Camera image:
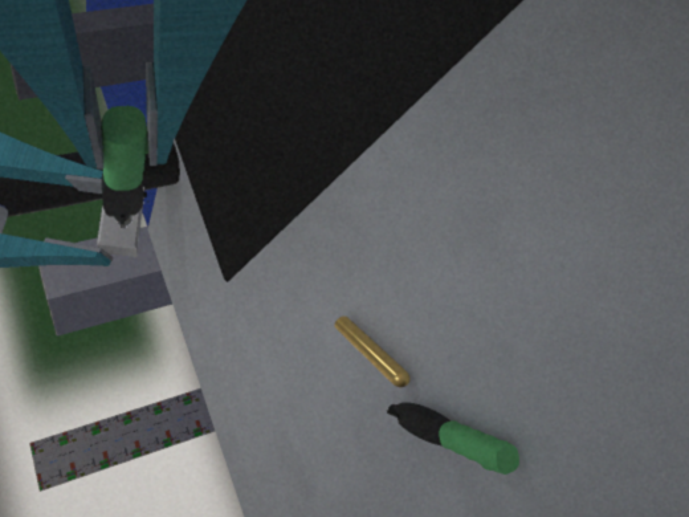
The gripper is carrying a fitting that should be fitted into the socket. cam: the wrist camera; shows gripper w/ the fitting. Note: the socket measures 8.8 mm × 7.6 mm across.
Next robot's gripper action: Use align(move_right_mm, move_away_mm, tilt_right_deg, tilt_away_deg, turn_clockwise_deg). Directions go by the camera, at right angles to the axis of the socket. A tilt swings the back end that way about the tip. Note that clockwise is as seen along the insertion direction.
align(1.2, 3.3, -2, 0, 12)
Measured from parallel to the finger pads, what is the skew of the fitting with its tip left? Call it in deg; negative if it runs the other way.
+4
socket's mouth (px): (124, 218)
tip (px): (121, 215)
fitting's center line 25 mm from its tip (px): (122, 194)
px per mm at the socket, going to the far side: 1.9
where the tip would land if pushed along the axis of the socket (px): (122, 224)
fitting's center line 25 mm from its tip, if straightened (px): (119, 194)
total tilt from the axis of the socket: 2°
